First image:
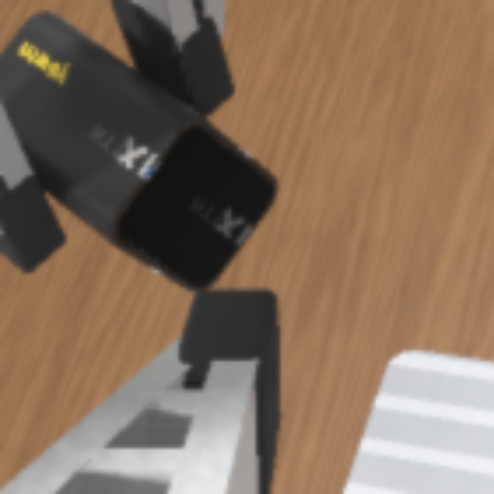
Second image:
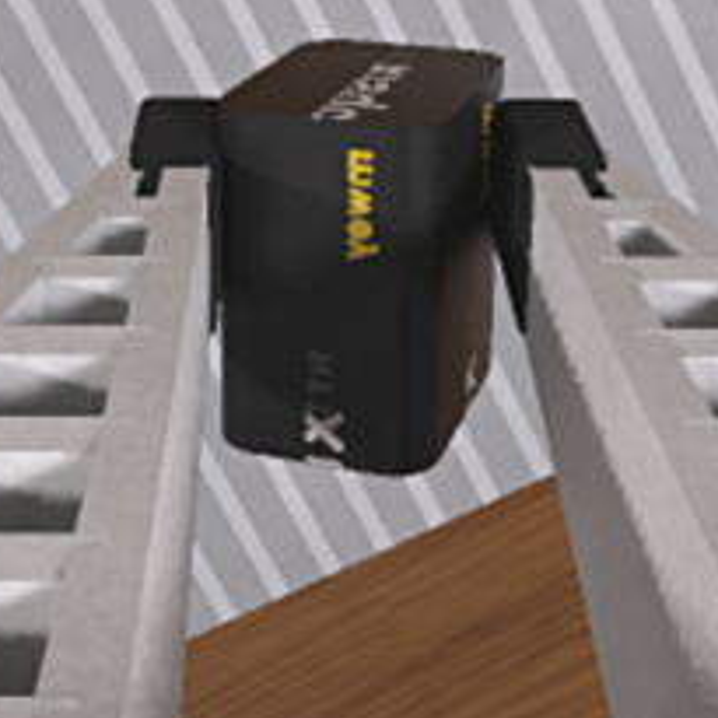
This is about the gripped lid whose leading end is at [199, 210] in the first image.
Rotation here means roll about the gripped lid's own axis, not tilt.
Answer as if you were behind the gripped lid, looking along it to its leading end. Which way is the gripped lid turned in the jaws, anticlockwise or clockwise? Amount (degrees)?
19° clockwise

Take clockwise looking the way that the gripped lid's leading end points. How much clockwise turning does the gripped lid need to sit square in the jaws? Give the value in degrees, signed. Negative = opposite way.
-19

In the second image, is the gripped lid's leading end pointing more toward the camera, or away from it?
away

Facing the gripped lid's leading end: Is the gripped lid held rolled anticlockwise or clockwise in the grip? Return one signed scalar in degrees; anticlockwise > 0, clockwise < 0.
19
